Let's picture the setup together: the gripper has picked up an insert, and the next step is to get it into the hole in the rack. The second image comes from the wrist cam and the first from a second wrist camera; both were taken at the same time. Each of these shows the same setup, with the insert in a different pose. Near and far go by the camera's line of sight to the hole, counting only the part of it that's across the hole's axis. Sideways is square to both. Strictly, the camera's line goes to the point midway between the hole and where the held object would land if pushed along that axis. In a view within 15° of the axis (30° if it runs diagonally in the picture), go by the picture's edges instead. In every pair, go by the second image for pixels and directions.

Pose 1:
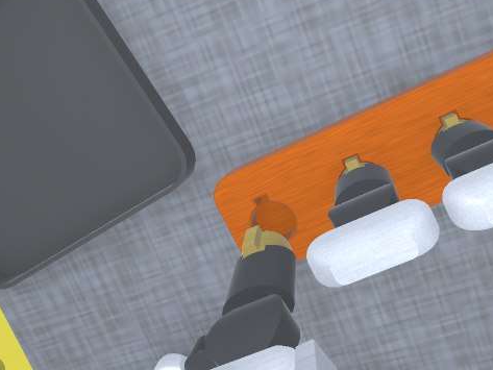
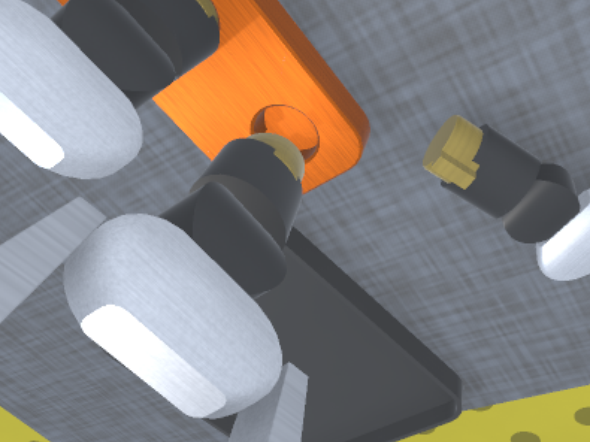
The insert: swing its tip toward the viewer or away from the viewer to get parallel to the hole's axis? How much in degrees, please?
toward, 10°
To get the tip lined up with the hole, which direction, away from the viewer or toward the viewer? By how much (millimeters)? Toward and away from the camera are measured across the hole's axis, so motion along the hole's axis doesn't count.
away, 3.0 mm
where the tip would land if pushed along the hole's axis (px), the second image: (291, 132)

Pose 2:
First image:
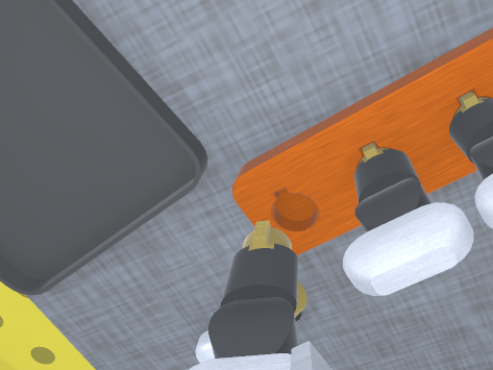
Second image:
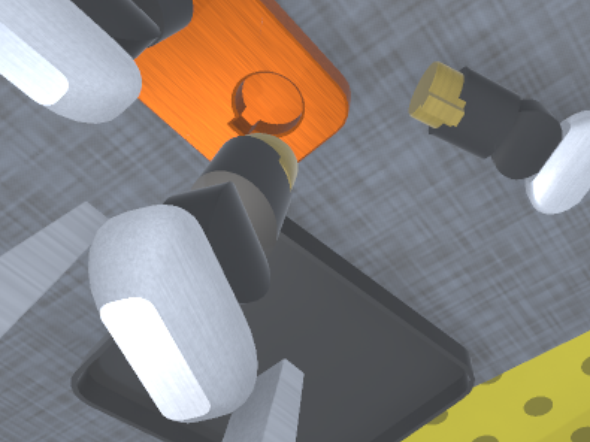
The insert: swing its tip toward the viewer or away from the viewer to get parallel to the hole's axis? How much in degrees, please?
toward, 2°
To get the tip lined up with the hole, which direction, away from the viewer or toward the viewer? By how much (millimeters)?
toward, 7.3 mm
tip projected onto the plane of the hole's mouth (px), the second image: (278, 132)

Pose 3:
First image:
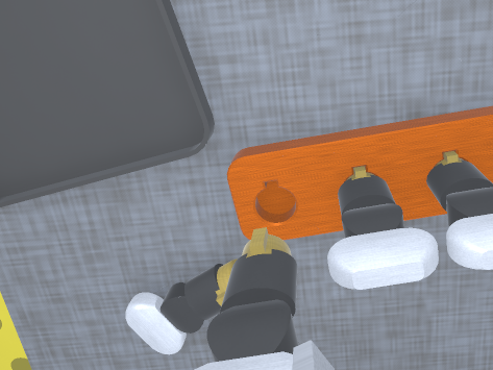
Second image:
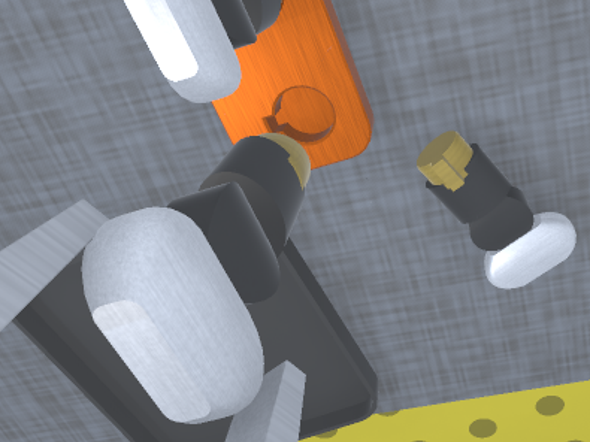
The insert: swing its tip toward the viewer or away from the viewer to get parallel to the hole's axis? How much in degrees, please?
0°
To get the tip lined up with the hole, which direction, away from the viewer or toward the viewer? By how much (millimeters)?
toward, 0.3 mm
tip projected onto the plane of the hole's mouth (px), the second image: (304, 117)

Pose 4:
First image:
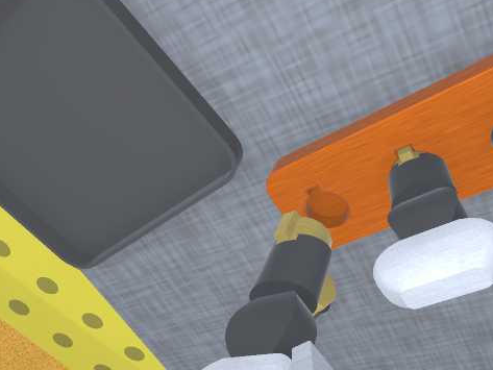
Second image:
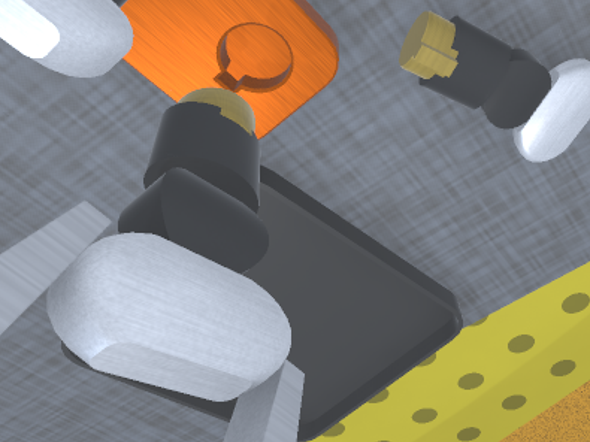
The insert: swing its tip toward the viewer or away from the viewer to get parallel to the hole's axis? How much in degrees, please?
away, 4°
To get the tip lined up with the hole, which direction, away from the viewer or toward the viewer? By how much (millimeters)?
toward, 9.4 mm
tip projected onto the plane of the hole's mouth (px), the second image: (234, 78)

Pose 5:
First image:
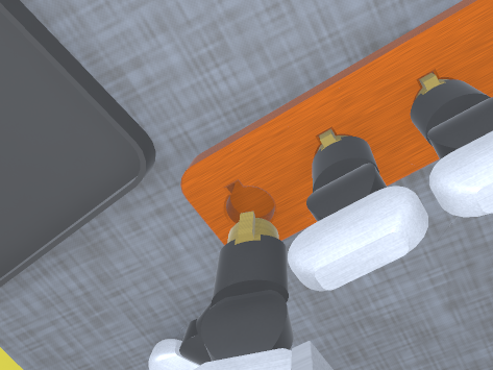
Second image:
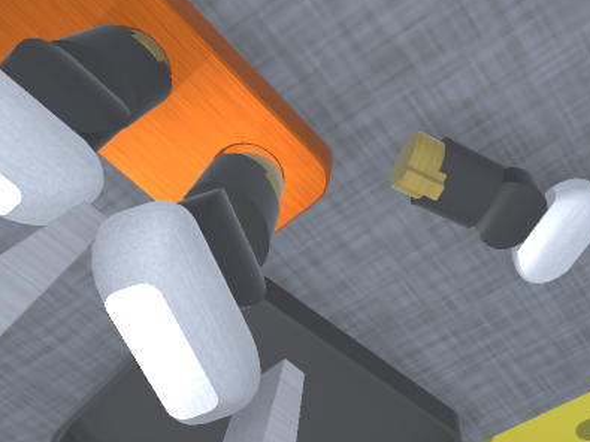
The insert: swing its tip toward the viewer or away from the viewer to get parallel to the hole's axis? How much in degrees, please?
toward, 9°
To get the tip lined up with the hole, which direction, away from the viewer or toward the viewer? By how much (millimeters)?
away, 5.6 mm
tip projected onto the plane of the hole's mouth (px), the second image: (259, 165)
